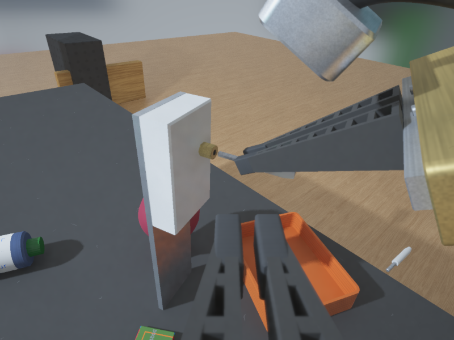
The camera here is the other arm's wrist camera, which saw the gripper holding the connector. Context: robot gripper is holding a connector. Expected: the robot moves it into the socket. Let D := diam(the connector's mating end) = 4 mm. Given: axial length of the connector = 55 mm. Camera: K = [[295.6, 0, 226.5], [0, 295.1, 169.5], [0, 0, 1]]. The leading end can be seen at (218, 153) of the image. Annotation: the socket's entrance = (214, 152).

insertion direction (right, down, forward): [-0.89, -0.28, 0.35]
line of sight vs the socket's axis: 66°
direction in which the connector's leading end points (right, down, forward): [-0.89, -0.28, 0.35]
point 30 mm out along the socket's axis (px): (253, 163)
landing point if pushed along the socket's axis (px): (214, 152)
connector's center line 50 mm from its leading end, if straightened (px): (287, 173)
